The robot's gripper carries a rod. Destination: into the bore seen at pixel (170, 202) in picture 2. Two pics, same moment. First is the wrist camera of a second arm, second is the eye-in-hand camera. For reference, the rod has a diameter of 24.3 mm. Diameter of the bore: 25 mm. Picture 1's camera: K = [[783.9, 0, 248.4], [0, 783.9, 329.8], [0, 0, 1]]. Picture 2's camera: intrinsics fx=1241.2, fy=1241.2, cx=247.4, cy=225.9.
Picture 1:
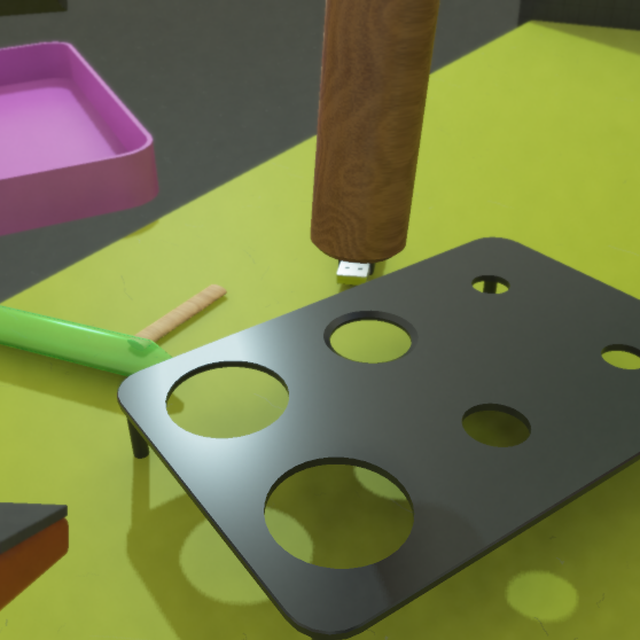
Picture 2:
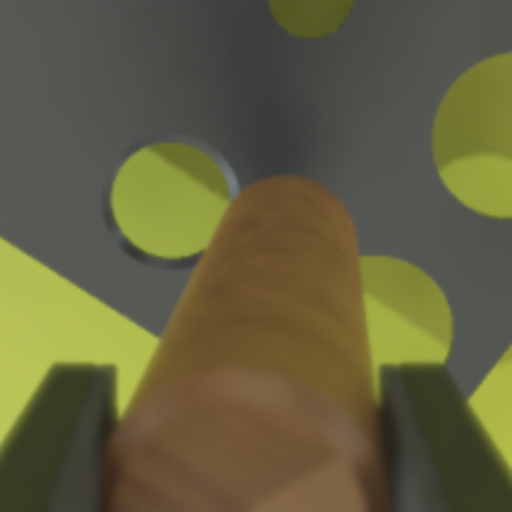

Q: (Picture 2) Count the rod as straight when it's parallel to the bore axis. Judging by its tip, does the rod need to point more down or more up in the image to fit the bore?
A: up
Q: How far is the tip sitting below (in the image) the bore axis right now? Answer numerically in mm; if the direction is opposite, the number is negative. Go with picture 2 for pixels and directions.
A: -2
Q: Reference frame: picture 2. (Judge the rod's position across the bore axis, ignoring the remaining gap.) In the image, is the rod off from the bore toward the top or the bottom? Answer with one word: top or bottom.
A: top
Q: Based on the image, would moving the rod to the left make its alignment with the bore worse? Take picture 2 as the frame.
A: No
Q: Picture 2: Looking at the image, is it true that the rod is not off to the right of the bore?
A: No
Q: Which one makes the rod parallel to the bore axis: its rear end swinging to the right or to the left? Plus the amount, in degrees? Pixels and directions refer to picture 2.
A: 4 deg right
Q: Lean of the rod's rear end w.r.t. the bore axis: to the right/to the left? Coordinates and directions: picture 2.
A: Left
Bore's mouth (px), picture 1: (370, 335)
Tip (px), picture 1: (357, 245)
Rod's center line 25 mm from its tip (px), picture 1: (366, 150)
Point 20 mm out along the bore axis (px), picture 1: (372, 279)
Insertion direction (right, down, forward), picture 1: [0.06, 0.83, 0.55]
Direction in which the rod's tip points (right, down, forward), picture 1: [-0.02, 0.85, 0.53]
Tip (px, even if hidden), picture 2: (286, 243)
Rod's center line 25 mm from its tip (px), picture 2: (281, 274)
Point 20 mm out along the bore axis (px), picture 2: (164, 224)
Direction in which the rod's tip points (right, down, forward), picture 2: [0.06, -0.17, 0.98]
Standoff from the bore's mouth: 43 mm
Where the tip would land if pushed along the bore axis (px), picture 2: (280, 192)
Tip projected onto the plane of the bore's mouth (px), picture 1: (354, 379)
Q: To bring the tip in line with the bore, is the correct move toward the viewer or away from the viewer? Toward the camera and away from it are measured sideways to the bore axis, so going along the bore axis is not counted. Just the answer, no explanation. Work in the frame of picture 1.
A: Away
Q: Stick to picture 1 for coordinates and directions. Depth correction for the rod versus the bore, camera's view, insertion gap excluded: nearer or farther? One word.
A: farther
